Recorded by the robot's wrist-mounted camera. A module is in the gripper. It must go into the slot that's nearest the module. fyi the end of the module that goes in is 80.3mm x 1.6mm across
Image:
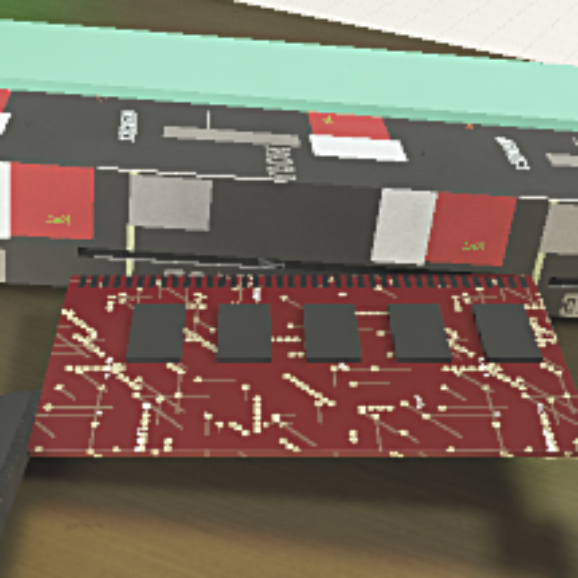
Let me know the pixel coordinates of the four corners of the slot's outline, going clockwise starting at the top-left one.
(86, 247), (508, 274), (506, 283), (86, 257)
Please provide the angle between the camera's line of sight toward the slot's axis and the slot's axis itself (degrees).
30
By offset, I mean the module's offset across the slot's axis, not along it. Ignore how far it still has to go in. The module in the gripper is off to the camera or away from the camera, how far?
To the camera, 2.5 mm.
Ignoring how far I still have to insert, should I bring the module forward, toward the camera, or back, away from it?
I should bring it back.
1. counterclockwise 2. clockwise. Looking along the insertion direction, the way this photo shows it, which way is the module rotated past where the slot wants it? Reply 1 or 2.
1
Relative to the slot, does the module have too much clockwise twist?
No.
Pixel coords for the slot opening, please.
(299, 266)
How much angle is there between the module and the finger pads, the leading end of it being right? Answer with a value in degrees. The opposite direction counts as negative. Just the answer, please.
0
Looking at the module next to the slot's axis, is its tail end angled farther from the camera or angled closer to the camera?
farther
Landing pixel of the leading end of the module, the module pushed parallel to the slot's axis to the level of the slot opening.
(297, 254)
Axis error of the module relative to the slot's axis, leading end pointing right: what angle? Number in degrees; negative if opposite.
3
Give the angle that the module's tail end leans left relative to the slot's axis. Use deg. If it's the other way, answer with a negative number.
3
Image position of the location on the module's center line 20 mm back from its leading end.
(306, 349)
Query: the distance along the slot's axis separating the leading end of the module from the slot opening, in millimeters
9.0
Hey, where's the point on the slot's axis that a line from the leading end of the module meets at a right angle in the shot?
(304, 290)
